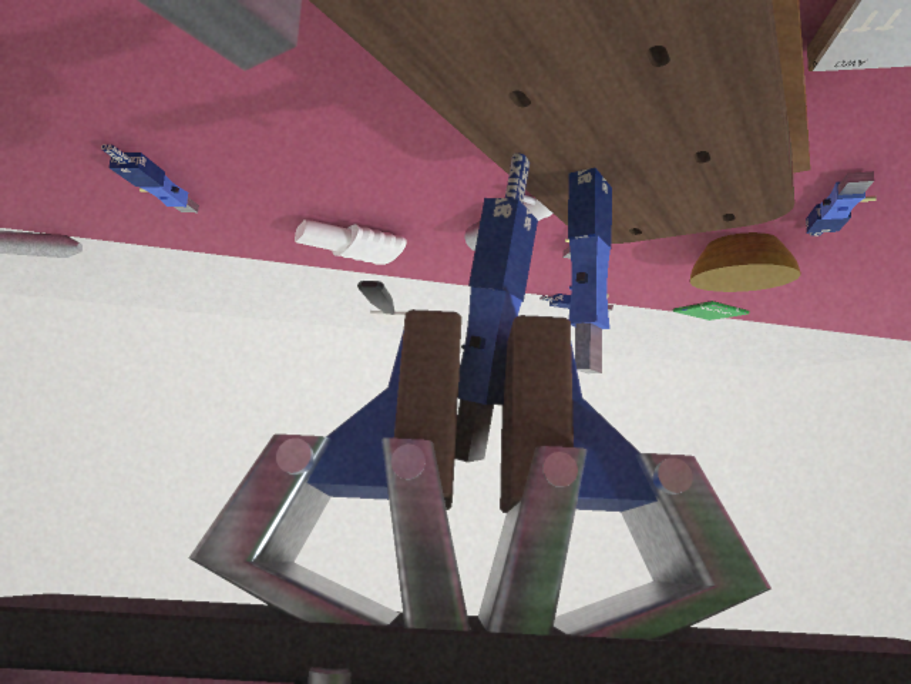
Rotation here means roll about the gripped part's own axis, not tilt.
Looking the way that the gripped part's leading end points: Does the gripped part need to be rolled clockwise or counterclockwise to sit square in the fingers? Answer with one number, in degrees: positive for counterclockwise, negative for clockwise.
-25
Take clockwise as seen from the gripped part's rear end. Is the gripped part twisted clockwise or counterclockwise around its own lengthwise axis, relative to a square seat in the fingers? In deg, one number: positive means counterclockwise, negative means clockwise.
25
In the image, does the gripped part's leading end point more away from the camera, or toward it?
away
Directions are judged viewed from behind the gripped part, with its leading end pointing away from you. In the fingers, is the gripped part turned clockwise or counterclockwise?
counterclockwise
